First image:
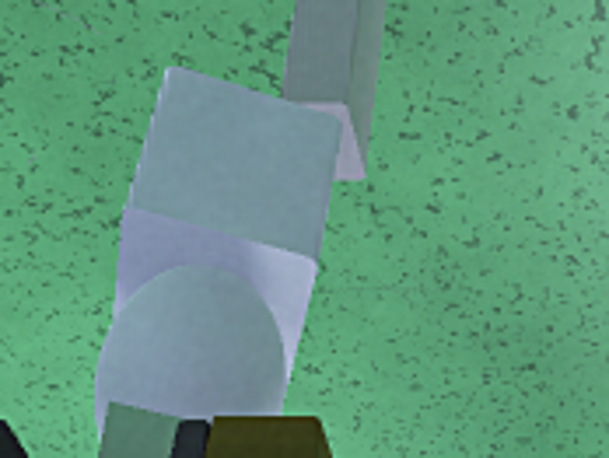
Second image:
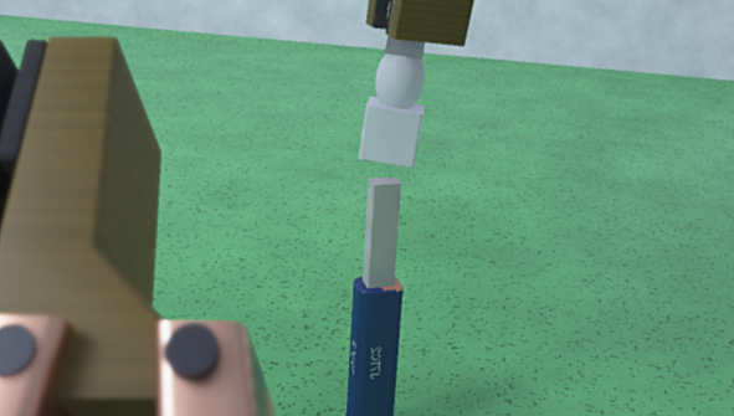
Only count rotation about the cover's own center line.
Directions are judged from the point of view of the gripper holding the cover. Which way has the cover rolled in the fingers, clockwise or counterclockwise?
Clockwise

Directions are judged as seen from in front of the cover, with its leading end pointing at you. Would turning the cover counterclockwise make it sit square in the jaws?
No

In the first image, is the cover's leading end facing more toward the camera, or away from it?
Away

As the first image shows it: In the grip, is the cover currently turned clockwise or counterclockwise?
Clockwise

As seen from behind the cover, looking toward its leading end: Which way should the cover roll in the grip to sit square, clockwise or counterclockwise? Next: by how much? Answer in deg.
22° counterclockwise
